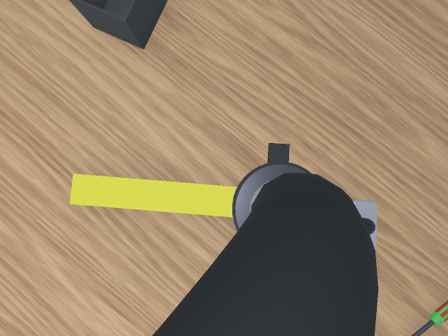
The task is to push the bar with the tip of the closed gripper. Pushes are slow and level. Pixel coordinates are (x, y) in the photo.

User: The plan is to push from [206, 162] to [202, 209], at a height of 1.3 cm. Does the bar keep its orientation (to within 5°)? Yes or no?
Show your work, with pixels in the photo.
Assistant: In the photo, it goes mostly down.
The center of mass is at [162, 195].
The push's line passes right of the center of mass.
Pushing down, right of the center of mass, turns it clockwise.
Answer: No
